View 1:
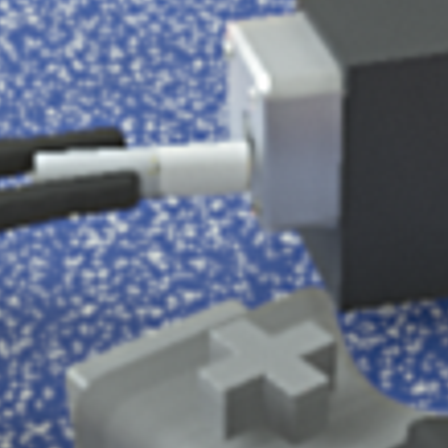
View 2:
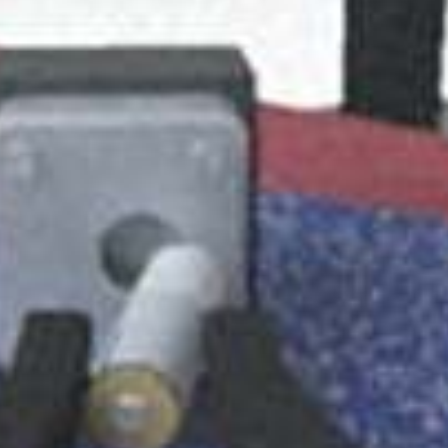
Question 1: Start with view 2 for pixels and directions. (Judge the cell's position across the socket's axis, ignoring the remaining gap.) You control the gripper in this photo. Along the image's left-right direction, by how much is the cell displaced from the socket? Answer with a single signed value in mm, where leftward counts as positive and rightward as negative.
-5.6 mm

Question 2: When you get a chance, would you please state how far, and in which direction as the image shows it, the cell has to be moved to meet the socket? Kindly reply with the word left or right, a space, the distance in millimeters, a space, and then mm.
left 5.6 mm

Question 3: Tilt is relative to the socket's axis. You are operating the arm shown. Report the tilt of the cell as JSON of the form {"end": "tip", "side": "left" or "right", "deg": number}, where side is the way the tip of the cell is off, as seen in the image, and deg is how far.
{"end": "tip", "side": "right", "deg": 8.9}

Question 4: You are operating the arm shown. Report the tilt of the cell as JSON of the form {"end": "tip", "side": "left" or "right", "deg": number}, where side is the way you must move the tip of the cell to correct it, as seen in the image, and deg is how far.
{"end": "tip", "side": "left", "deg": 8.9}

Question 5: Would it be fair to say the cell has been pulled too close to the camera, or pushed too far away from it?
pushed

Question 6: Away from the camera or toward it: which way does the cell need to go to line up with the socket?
toward

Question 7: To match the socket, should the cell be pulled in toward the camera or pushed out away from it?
Pulled in
